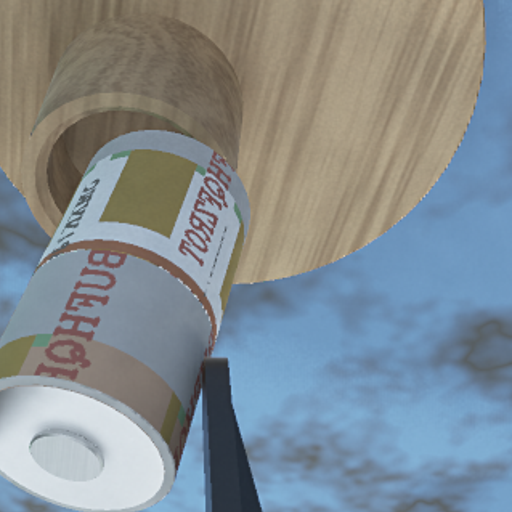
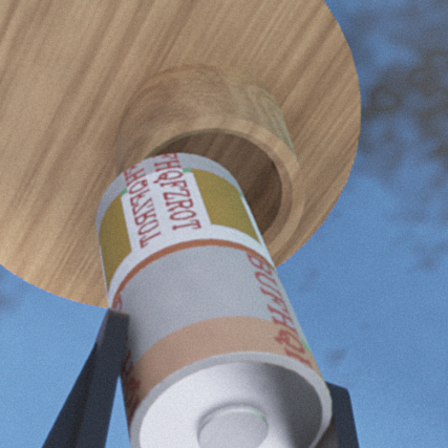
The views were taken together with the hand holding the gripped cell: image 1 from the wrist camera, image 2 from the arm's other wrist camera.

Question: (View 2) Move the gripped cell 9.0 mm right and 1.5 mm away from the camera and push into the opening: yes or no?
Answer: No. Swing the gripped cell's rear end 6.9 degrees left and 2.4 degrees toward the camera, pivoting on its tip. Then make that move, and push it straight in.
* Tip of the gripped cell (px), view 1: (166, 204)
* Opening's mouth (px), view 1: (126, 191)
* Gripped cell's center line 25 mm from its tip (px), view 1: (131, 291)
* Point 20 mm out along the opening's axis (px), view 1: (111, 255)
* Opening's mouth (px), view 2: (209, 202)
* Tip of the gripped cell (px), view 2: (170, 217)
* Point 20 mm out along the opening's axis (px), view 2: (216, 252)
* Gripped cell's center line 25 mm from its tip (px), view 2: (190, 288)
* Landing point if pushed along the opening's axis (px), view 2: (169, 201)
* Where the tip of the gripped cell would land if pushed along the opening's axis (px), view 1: (170, 183)
